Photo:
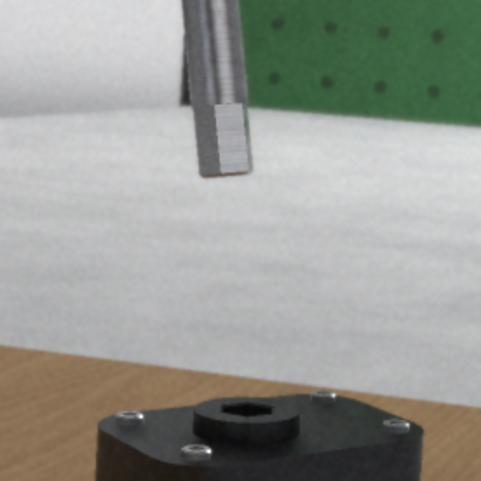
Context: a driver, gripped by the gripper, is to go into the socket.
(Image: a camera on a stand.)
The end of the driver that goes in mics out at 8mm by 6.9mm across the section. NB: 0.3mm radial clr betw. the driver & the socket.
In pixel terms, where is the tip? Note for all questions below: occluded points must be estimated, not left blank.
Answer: [227, 176]
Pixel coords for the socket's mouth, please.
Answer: [247, 409]
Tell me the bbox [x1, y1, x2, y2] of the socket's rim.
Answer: [222, 402, 272, 416]
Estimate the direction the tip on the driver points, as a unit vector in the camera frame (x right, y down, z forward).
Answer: [0.10, 1.00, 0.01]
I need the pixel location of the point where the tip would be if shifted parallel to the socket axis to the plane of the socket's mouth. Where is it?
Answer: [212, 428]
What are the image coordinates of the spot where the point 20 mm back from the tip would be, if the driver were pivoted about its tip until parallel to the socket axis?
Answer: [235, 35]
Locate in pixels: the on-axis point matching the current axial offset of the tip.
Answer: [261, 171]
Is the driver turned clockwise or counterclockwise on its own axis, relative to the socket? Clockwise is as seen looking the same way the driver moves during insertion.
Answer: clockwise
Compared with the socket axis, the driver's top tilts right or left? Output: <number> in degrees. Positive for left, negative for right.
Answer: 8.7
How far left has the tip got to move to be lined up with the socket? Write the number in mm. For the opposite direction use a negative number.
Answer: -5
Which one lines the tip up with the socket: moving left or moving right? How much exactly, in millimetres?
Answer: right, 5 mm
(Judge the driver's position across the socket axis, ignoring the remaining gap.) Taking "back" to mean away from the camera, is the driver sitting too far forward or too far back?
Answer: too far forward
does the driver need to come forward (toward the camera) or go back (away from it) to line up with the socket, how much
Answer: back, 12 mm
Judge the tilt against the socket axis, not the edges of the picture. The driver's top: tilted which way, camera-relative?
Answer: Away from the camera.
